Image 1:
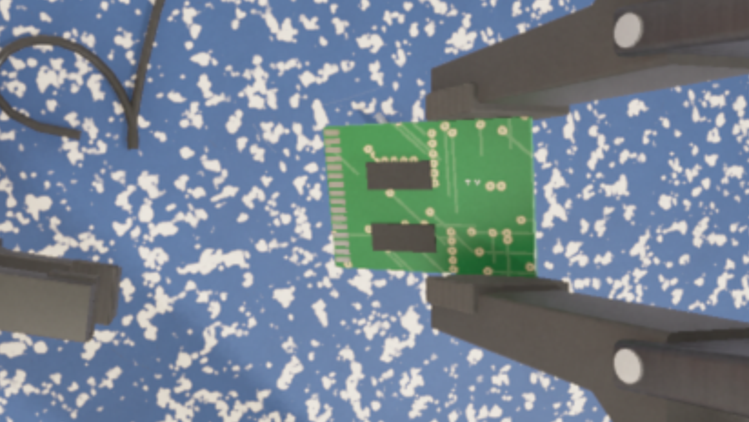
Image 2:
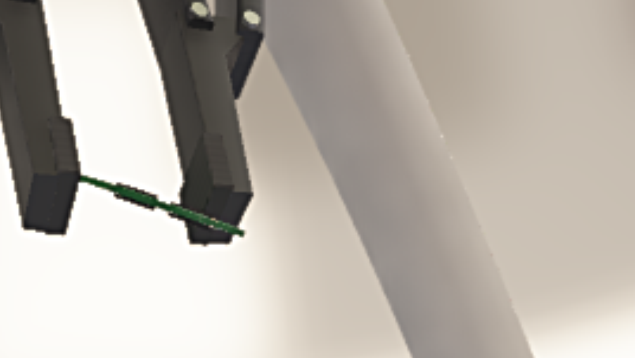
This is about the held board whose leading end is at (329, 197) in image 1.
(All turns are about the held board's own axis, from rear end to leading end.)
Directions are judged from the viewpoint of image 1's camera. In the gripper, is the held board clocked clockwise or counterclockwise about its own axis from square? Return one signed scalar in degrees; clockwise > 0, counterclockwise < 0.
-13.4
